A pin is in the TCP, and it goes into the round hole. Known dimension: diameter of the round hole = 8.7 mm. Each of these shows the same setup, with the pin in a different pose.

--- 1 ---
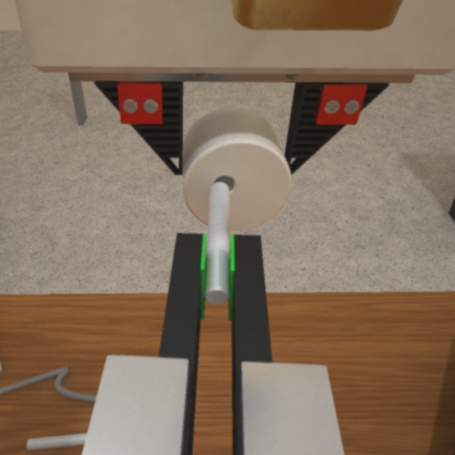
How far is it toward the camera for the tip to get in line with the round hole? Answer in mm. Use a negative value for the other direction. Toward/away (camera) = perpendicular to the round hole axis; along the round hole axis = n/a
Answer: 1

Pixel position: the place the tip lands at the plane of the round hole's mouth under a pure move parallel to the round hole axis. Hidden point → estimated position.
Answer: (219,188)

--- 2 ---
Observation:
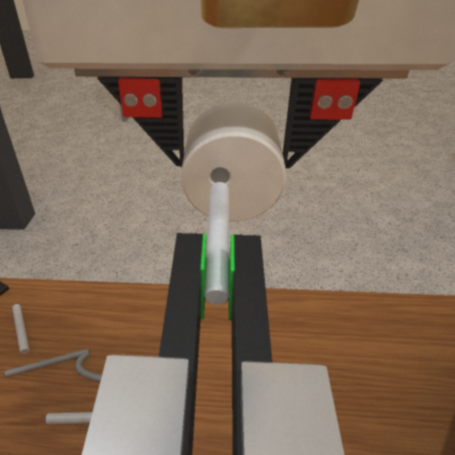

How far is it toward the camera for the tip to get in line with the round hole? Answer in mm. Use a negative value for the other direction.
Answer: 0

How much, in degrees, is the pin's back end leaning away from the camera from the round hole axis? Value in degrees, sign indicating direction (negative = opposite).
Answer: 0

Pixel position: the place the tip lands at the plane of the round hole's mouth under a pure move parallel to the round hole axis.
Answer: (220,177)
